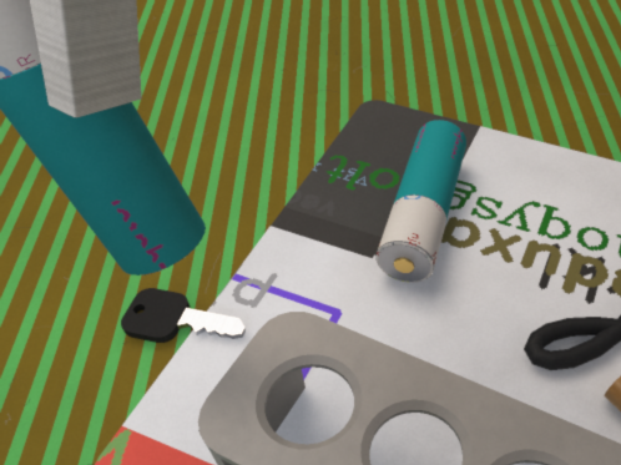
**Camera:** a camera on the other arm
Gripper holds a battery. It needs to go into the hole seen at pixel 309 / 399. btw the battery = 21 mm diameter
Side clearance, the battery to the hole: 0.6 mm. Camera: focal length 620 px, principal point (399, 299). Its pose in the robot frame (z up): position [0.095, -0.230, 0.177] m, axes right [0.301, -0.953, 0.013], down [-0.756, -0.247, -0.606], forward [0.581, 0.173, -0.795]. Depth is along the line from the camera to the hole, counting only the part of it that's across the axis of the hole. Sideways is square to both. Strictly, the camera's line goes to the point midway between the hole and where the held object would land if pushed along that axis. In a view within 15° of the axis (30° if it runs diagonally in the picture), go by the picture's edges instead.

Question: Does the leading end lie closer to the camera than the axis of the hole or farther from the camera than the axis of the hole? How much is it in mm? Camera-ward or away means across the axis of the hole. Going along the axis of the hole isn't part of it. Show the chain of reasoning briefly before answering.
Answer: Leading end at (163, 245), hole at (309, 399)
Gap along the axis ≈ 30.6 mm
Pushed straight in, it lands at (196, 322)
Its miss has a component of 109.3 px farther from the camera
Scale that way ≈ 3.21 px/mm
Offset = 109.3 / 3.21 = 34.0 mm
Answer: Farther, 34.0 mm
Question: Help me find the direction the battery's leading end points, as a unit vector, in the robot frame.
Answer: [-0.07, -0.32, -0.95]
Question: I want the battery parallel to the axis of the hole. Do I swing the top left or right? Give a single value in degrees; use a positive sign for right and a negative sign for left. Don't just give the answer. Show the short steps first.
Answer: Leading end at (163, 245)
50 mm back along its center line: (18, 30)
If it were straight, that would be at (76, 42)
The difference has a component of 60.2 px left
At about 6.28 px/mm, that's 60.2 / 6.28 = 9.6 mm
Its top leans asin(9.6 / 50) = 11° that way, so its leading end points right
Answer: 11
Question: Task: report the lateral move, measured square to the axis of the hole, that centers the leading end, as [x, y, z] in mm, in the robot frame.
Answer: [-12.3, -37.7, 0.0]
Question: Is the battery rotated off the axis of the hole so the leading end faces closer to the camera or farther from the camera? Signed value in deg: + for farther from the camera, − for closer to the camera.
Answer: -16
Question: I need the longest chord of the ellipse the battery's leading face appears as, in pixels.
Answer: 94 px
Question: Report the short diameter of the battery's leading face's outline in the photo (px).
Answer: 43 px
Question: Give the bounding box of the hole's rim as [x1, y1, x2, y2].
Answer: [263, 361, 353, 441]
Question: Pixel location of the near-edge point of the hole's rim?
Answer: (323, 437)
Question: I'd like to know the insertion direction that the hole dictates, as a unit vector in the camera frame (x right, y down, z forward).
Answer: [-0.01, 0.61, 0.80]
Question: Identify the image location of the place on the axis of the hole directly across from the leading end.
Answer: (294, 329)
